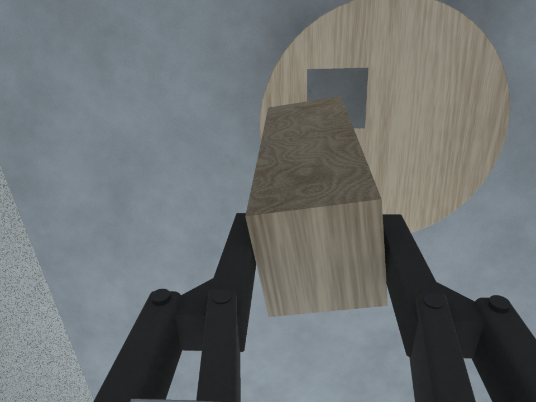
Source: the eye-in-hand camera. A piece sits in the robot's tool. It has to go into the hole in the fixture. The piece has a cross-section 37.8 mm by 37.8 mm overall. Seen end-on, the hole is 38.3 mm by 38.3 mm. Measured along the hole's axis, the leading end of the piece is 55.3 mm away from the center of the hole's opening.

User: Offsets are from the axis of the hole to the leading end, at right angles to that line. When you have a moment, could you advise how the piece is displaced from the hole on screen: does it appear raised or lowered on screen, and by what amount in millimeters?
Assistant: Lowered, 10.9 mm

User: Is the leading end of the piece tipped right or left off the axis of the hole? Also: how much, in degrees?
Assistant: 0 degrees

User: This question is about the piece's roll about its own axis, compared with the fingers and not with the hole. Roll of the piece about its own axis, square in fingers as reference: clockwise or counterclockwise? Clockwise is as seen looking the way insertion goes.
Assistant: Counterclockwise

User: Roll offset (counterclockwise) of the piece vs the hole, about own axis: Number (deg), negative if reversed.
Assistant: 8

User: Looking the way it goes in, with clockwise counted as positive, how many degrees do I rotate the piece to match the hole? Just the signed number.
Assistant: +8

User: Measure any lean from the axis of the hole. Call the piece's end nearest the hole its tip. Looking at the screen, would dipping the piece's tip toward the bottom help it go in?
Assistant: Yes
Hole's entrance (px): x=336, y=99
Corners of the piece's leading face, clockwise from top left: x=268, y=107, x=340, y=96, x=347, y=163, x=279, y=173
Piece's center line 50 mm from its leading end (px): x=312, y=174
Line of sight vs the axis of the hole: 11 degrees
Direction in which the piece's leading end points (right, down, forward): [0.05, -0.47, 0.88]
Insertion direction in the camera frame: [0.05, -0.39, 0.92]
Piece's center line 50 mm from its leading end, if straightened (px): x=311, y=165
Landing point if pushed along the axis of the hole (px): x=306, y=115
